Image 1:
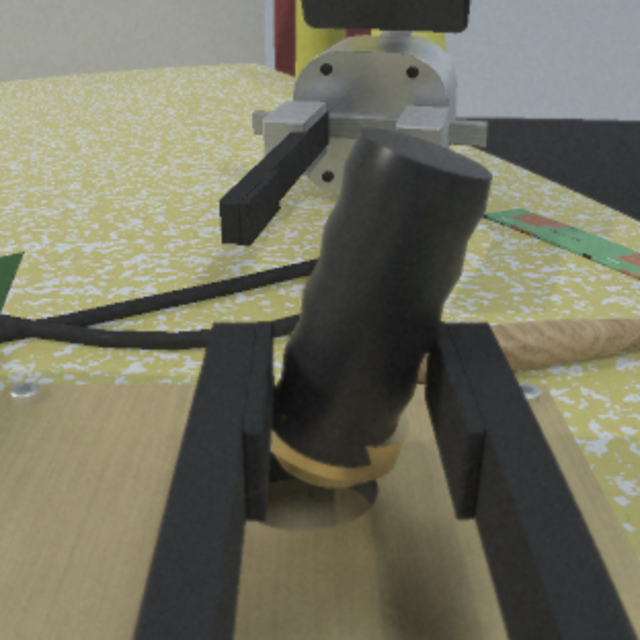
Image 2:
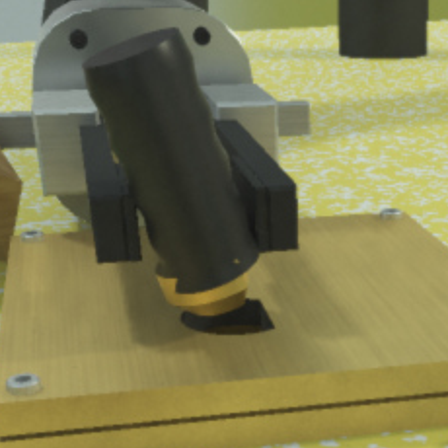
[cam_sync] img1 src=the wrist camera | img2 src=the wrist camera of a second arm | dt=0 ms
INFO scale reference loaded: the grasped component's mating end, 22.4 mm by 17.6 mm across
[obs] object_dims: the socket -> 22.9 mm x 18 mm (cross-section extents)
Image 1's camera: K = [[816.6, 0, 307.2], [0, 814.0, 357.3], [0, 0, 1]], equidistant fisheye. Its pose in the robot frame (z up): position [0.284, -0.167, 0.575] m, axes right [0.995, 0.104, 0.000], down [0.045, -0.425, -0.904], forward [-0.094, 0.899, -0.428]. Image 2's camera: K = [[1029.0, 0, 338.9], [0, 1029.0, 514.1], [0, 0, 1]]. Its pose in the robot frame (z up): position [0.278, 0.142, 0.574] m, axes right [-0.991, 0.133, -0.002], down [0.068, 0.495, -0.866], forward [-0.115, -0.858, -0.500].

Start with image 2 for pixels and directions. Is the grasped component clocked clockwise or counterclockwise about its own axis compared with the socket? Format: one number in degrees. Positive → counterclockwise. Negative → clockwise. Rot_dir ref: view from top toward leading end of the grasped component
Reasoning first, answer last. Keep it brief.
Across its leading end, its midline runs from [200, 306] to [251, 291]
Matched to the socket, that would run from [200, 308] to [251, 289]
So it's rolled about 12° clockwise
Final answer: -12

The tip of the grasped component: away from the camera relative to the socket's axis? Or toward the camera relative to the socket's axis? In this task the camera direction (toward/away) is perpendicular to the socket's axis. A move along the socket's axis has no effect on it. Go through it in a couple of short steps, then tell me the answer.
Image 2: leading end at [225, 298], socket at [235, 315]
Image 1: leading end at [317, 460], socket at [303, 486]
Let g be the gap along the axis, d the offset away from image 2's camera, and s the offset to the right in image 2
s ≈ -1.8 mm
In image 2 it looks 3.4 mm out along the axis: 0.95 g + 0.33 d = 3.4
In image 1 it looks 4.1 mm out along the axis: 0.83 g - 0.56 d + 0.08 s = 4.1
Solving: g = 4.1 mm, d = -1.5 mm
Final answer: Toward

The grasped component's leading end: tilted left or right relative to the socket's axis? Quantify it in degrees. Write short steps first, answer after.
Leading end at [225, 298]
30 mm back along its center line: [171, 153]
If it were straight, that would be at [216, 144]
The difference has a component of 46.2 px left
At about 5.37 px/mm, that's 46.2 / 5.37 = 8.6 mm
Its top leans asin(8.6 / 30) = 17° that way, so its leading end points right
Final answer: Right, 17 deg

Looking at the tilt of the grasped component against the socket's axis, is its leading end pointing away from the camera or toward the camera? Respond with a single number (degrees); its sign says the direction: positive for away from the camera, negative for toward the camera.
3

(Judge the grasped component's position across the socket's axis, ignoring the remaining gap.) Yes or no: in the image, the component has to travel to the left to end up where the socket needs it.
No

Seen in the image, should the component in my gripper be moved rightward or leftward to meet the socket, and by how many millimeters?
Rightward, 1.8 mm
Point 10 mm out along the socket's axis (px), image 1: [303, 430]
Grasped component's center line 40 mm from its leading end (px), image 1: [405, 215]
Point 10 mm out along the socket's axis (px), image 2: [233, 268]
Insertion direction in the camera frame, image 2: [0.00, 0.87, 0.50]
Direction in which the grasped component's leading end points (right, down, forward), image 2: [0.28, 0.79, 0.54]
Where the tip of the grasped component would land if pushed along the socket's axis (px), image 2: [227, 318]
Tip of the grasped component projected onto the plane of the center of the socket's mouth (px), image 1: [316, 482]

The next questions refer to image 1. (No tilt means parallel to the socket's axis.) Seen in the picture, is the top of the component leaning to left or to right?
right
